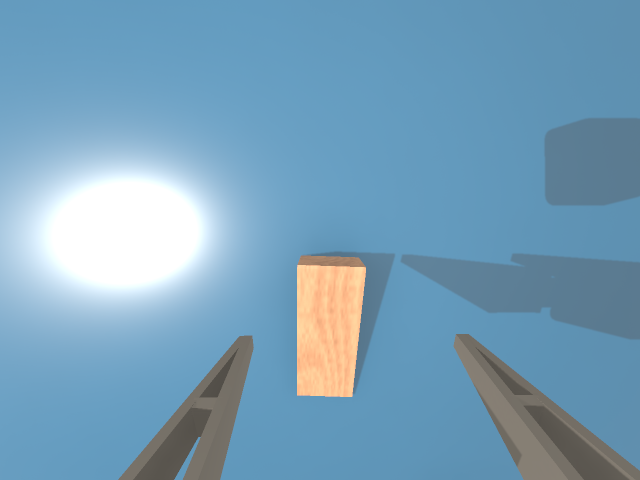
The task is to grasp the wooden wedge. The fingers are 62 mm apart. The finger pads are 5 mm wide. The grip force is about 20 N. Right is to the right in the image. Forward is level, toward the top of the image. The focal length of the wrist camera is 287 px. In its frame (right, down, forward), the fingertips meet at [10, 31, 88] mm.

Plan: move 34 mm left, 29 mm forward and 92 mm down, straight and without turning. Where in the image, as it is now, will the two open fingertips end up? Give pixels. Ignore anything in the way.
[231, 226] and [332, 226]

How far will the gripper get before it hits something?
All the way

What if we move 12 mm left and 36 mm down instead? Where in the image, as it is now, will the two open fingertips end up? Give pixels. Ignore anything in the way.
[244, 302] and [388, 301]

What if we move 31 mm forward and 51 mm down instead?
[276, 229] and [407, 228]
